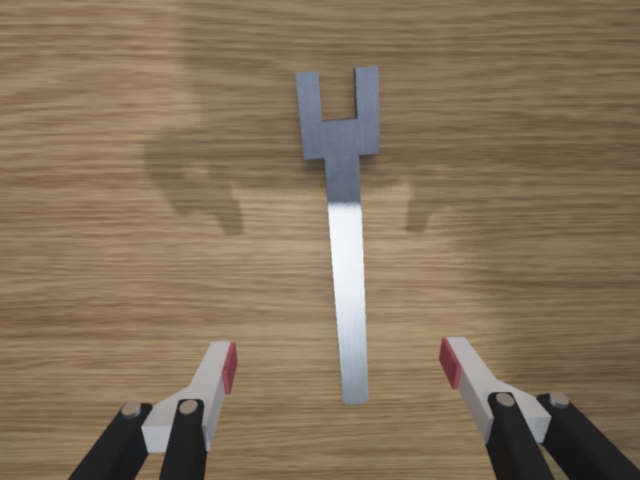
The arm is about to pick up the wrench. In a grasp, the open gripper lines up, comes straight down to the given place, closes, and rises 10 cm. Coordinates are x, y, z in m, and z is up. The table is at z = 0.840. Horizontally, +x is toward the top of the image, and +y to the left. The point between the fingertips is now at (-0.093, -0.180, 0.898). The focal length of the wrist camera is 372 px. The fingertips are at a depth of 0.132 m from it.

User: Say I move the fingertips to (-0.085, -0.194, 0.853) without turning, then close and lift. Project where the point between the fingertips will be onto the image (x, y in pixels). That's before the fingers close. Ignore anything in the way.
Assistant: (362, 270)

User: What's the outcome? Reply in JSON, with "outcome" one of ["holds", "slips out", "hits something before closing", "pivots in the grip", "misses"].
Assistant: {"outcome": "misses"}

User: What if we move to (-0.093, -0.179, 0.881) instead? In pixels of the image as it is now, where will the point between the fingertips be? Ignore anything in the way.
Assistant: (333, 321)

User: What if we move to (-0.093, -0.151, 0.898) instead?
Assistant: (255, 352)

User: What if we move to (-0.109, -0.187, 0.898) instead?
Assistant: (356, 384)

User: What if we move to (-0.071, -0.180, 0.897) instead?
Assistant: (340, 297)
